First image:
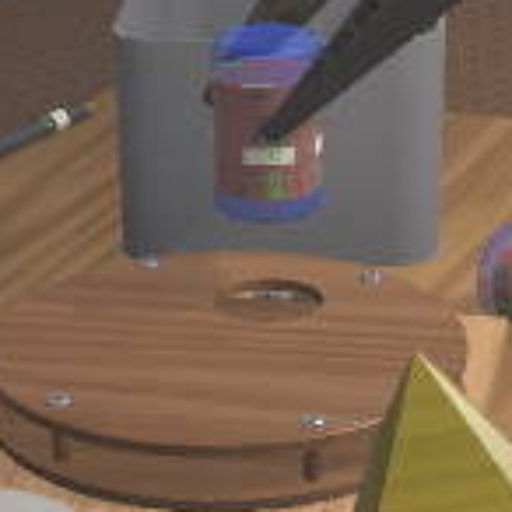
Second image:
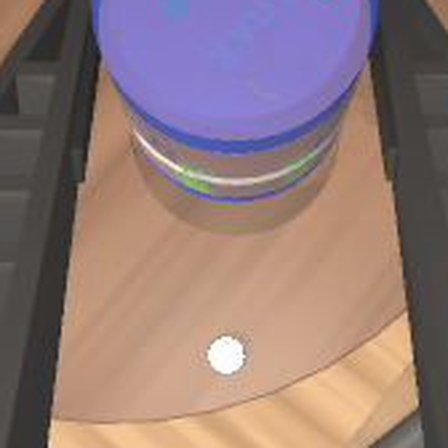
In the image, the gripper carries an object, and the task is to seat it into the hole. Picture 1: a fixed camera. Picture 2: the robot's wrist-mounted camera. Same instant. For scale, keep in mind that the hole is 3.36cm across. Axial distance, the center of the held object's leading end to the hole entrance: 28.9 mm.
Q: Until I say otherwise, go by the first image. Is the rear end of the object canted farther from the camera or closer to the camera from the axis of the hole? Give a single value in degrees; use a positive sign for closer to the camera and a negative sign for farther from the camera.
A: +0.1
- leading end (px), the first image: (267, 207)
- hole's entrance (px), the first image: (267, 300)
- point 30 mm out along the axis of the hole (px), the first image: (266, 204)
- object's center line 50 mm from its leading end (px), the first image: (266, 36)
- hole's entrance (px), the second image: (235, 131)
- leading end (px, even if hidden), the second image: (235, 94)
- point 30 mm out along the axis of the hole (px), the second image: (235, 91)
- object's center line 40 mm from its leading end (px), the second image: (234, 19)
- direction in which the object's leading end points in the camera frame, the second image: [0.00, 0.30, 0.95]
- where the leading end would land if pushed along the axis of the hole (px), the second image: (235, 133)
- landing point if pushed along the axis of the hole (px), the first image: (268, 299)
